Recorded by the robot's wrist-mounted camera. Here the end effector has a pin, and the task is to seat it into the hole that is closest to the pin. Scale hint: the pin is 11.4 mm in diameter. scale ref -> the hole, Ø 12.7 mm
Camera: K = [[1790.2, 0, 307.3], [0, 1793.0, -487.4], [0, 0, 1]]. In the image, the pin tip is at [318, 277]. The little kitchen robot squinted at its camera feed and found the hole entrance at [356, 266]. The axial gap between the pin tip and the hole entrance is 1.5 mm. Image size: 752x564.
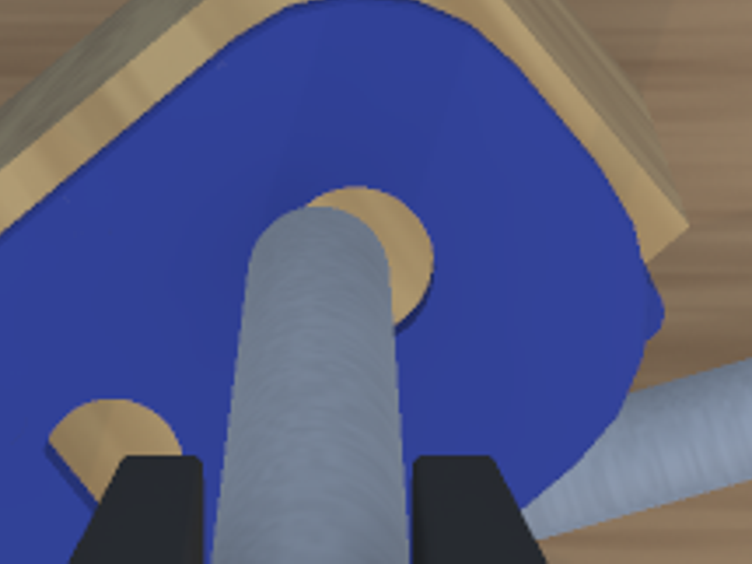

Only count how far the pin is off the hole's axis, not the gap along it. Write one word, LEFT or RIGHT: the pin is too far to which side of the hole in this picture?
LEFT
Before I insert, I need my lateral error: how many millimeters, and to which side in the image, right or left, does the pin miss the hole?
3 mm, left
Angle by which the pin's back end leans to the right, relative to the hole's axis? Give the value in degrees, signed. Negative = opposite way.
0
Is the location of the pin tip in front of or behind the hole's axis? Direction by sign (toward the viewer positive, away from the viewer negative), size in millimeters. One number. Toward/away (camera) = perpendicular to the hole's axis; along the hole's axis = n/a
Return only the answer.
0
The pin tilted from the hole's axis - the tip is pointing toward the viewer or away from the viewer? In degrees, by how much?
toward, 1 degree
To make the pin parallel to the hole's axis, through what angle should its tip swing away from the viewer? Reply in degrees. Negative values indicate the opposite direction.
+1
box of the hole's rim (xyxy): [277, 187, 434, 346]
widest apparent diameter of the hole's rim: 159 px
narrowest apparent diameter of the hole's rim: 155 px
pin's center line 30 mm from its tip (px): [313, 470]
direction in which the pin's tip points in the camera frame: [0.02, 0.02, 1.00]
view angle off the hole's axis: 21 degrees
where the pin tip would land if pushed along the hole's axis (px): [318, 270]
